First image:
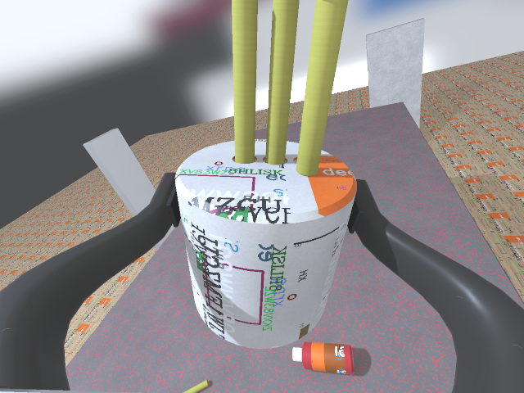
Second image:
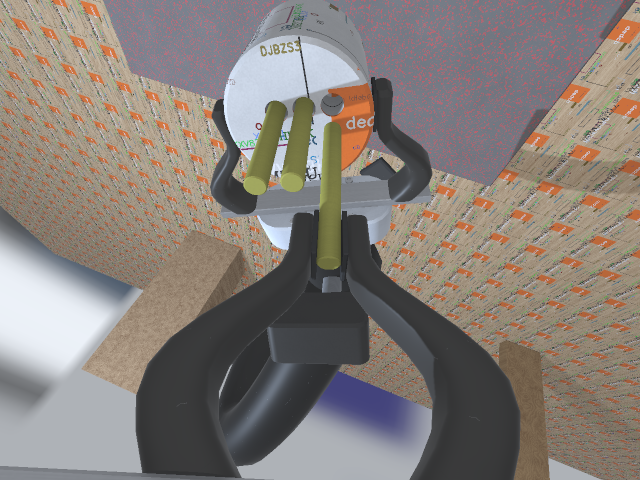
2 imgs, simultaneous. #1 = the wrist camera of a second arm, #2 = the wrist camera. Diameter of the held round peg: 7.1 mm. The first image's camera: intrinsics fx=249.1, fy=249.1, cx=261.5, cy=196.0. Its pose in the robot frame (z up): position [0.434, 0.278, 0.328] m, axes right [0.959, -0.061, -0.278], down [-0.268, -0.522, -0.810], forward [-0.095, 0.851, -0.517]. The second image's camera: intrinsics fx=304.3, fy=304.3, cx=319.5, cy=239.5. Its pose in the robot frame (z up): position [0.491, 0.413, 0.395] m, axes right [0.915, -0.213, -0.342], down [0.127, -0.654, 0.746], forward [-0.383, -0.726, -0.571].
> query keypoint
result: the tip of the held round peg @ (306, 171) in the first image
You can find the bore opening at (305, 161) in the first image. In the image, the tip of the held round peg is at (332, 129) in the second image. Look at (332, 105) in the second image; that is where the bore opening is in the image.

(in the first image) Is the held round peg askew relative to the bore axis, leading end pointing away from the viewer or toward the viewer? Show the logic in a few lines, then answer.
If it were straight, the held round peg would be seen about 65° from end-on
It's seen about 59° from end-on
Its back end leans 65 - 59 = 6° toward the viewer, so its leading end points away from the viewer
So: Away
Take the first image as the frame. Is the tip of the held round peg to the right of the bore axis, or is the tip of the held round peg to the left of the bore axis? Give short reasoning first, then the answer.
Leading end at (306, 171), bore at (305, 161)
Gap along the axis ≈ 0.5 mm
Pushed straight in, it lands at (306, 172)
Its miss has a component of 2.6 px to the right
Scale that way ≈ 2.9 px/mm
Offset = 2.6 / 2.9 = 0.9 mm
So: Right
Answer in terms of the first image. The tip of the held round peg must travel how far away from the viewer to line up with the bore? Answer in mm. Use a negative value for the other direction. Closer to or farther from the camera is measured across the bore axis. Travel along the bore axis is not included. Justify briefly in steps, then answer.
The first image: leading end at (306, 171), bore at (305, 161)
The second image: leading end at (332, 129), bore at (332, 105)
Let g be the gap along the axis, d the offset away from the first image's camera, and s the offset to the right in the first image
s ≈ 0.9 mm
In the first image it looks -3.2 mm out along the axis: 0.92 g + 0.38 d = -3.2
In the second image it looks 8.9 mm out along the axis: 0.42 g - 0.91 d + 0.05 s = 8.9
Solving: g = 0.5 mm, d = -9.5 mm
So: 9.5
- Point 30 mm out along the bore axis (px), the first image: (318, 69)
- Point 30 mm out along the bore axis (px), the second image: (331, 147)
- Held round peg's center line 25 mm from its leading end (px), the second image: (331, 170)
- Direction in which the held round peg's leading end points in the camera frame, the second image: [0.04, -0.81, 0.58]
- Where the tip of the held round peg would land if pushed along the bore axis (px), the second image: (332, 128)
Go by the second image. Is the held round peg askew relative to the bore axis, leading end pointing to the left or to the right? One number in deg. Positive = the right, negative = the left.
0
